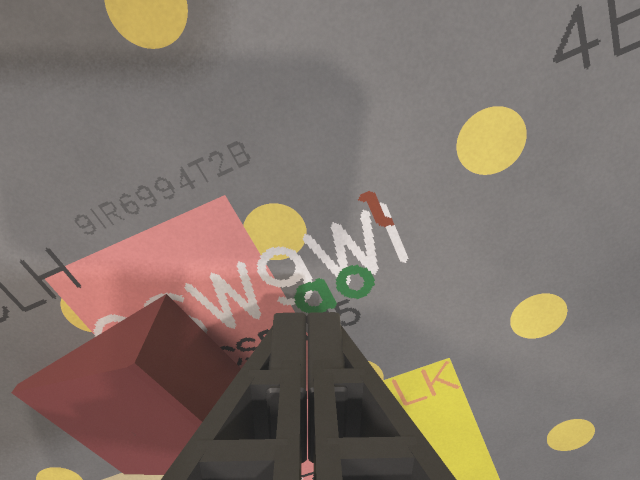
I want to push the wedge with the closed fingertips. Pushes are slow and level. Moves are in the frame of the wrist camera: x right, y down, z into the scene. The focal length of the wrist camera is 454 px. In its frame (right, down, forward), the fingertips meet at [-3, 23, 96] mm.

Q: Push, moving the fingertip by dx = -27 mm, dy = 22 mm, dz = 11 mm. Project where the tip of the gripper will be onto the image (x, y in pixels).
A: [193, 429]

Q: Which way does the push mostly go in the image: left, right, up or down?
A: left

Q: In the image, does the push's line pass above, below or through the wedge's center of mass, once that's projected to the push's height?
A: Below it

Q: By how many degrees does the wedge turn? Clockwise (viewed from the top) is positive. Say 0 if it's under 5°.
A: 24

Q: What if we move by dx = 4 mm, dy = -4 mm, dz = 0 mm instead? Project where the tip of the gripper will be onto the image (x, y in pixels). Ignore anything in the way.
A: [326, 325]

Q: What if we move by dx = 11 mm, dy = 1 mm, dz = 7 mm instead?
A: [356, 343]

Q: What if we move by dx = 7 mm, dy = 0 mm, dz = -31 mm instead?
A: [350, 398]
